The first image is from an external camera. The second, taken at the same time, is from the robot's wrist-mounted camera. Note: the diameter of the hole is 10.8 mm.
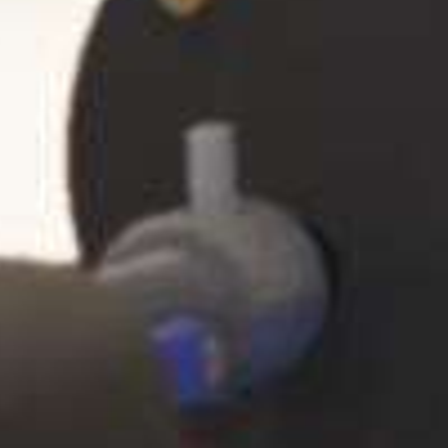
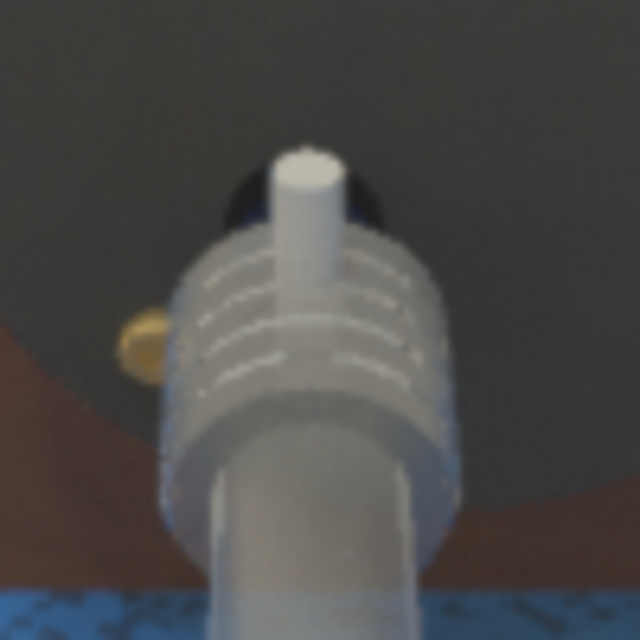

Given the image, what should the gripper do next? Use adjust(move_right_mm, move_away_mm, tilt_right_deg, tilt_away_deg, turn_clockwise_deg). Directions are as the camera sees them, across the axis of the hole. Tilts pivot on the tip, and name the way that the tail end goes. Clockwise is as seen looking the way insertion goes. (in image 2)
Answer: adjust(0.0, 0.0, -1, 0, 0)
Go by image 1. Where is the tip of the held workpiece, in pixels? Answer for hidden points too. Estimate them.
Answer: (290, 271)
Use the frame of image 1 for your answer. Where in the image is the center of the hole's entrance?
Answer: (291, 270)
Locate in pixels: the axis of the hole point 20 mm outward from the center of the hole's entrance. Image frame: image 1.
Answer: (209, 299)
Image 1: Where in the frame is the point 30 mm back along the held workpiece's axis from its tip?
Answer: (167, 313)
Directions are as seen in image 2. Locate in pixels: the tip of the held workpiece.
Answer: (304, 229)
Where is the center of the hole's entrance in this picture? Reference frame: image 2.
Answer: (303, 225)
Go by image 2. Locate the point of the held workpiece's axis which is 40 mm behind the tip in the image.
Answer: (314, 628)
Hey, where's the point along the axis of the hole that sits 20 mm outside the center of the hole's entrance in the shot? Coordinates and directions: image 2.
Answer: (302, 406)
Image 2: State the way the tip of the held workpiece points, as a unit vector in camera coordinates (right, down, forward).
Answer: [-0.02, -0.46, 0.89]
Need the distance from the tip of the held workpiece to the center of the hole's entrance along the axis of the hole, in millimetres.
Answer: 0.4 mm
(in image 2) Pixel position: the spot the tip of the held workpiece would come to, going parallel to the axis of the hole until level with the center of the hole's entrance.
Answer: (304, 225)
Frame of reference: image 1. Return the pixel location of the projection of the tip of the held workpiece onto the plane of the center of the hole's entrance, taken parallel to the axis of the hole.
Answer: (292, 270)
